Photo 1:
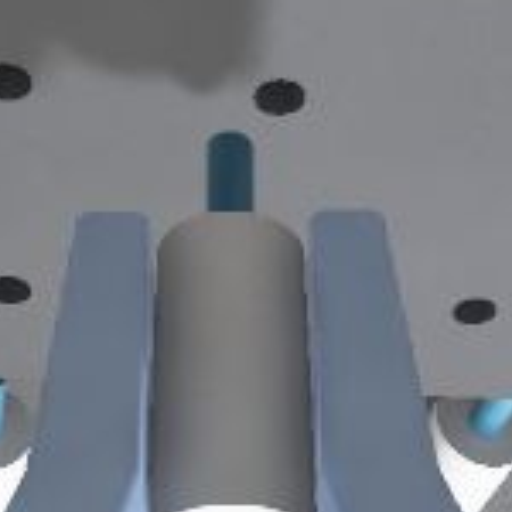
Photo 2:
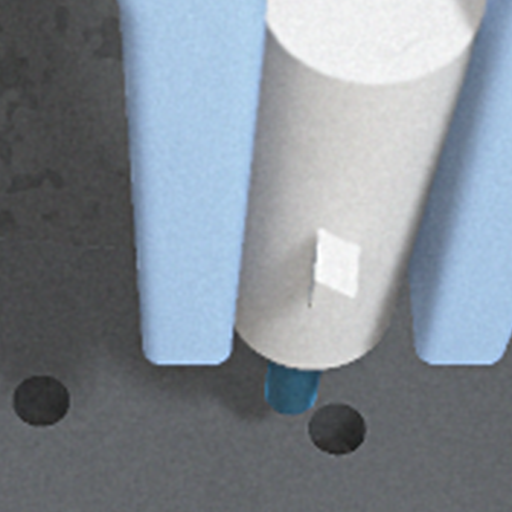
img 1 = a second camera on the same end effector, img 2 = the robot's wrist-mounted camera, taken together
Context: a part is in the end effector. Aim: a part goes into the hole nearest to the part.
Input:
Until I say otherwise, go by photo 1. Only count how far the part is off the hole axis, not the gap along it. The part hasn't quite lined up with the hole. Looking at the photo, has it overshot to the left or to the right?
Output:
It has overshot to the left.

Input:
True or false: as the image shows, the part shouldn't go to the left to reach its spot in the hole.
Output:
True

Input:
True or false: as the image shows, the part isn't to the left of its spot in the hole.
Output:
False
